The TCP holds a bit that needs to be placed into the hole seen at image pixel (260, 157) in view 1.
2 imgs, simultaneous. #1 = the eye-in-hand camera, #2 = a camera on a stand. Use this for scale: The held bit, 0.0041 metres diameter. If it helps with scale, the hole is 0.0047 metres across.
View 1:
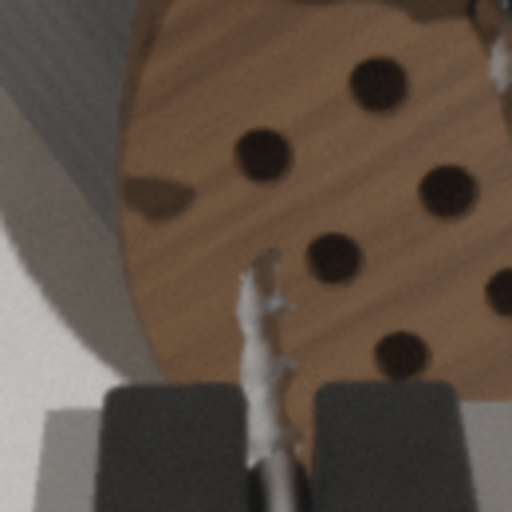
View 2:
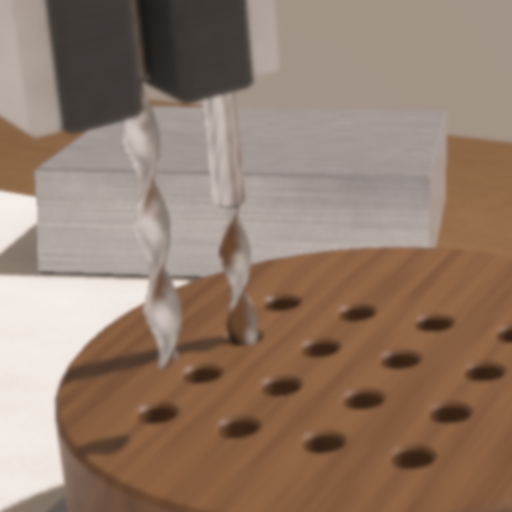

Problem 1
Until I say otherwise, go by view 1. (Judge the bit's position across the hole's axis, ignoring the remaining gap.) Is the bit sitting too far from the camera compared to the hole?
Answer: Yes
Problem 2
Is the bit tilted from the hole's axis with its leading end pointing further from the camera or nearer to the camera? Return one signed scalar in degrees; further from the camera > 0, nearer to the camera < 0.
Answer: +1.4
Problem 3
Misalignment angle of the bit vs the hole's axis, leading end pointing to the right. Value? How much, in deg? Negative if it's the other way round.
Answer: -0.4
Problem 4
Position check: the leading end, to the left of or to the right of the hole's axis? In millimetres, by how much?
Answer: 0.3 mm left
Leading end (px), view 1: (262, 265)
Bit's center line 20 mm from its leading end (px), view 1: (271, 382)
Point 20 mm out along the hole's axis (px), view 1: (267, 265)
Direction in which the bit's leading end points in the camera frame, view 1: [-0.02, -0.49, 0.87]
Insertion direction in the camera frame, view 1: [-0.01, -0.51, 0.86]
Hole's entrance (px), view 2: (156, 413)
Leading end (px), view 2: (168, 360)
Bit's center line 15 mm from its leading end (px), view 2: (153, 238)
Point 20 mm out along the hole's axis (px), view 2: (137, 257)
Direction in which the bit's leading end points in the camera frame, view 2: [0.09, 0.94, 0.33]
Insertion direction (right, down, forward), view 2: [0.09, 0.93, 0.36]
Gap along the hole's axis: 8.9 mm
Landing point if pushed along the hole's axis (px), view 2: (176, 429)
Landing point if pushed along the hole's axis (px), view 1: (260, 218)
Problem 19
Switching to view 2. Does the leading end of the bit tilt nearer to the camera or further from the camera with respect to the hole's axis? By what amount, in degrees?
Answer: 1.5 deg nearer
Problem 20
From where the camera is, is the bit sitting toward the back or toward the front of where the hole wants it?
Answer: front
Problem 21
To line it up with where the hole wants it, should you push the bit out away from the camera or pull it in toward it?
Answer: Push out
